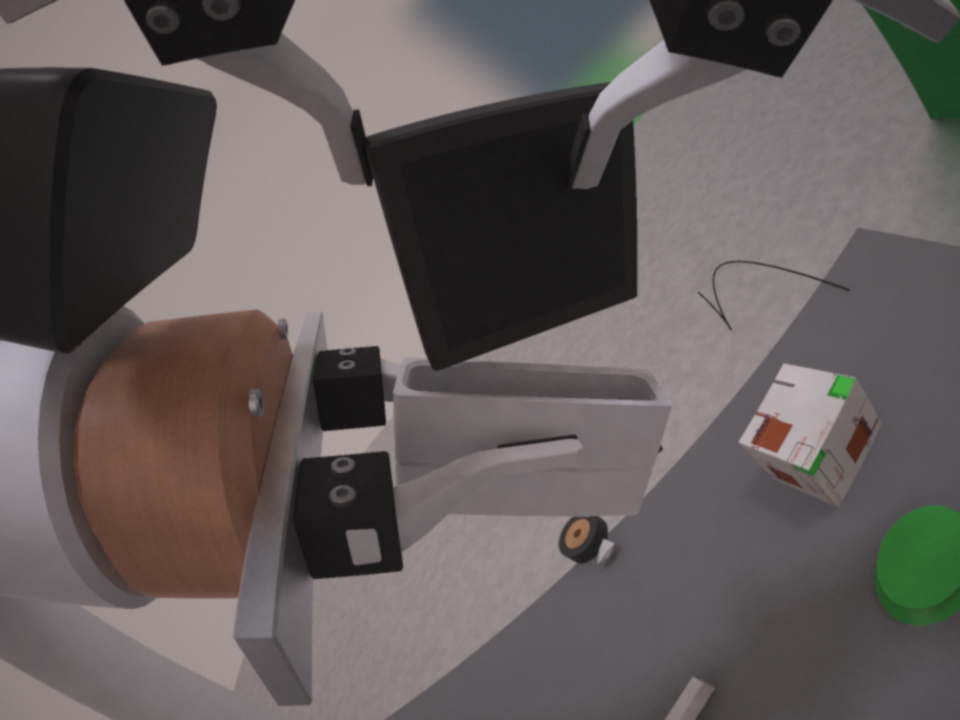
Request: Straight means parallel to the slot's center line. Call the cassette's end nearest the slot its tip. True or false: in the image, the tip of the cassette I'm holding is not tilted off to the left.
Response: True
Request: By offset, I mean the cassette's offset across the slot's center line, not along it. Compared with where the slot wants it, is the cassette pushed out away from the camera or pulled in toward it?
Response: Pushed out
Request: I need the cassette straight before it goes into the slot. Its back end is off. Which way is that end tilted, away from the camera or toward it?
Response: Toward the camera.
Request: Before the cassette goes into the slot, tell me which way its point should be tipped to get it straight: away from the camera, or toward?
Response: Toward
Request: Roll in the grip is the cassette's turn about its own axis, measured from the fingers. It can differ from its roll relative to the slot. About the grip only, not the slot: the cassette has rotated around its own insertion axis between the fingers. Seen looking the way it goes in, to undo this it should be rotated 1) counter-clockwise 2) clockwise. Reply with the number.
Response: 2
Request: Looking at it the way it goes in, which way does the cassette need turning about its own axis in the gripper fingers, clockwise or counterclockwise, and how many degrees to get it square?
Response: 20° clockwise
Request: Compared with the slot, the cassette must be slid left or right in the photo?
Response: Right
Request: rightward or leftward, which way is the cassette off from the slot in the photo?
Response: leftward
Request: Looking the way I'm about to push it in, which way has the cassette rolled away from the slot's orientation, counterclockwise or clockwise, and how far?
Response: Counterclockwise, 18°.
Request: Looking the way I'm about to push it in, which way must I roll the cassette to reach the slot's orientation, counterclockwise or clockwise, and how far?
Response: Clockwise, 18°.
